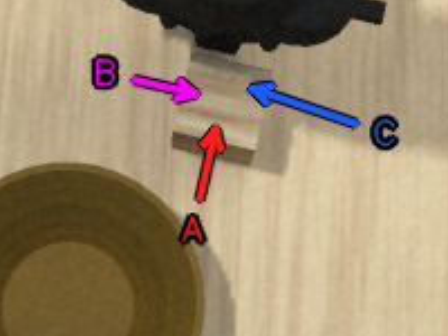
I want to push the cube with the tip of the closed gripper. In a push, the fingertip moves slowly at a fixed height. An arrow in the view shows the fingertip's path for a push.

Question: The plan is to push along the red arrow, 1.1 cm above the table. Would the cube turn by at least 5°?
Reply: No

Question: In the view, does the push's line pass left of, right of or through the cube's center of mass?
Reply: Through it

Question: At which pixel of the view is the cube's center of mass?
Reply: [220, 110]

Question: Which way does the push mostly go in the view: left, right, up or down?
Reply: up

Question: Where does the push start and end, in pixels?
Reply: From [199, 198] to [215, 129]
